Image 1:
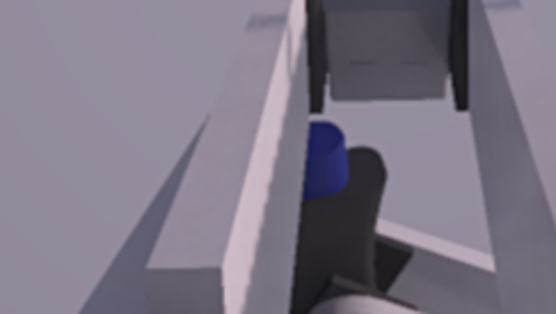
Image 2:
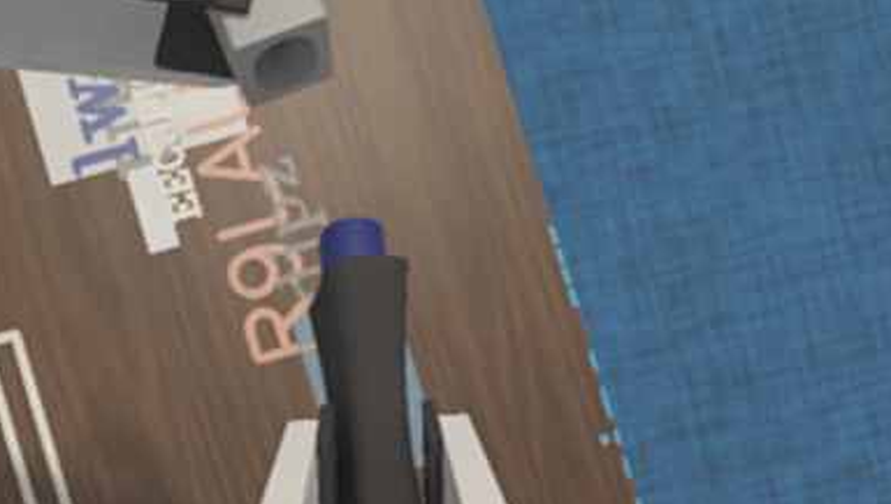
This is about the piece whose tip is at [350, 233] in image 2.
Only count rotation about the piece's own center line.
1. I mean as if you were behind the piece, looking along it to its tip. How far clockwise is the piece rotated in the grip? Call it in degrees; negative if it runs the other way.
13
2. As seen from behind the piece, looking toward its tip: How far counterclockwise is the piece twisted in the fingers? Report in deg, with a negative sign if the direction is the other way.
-13
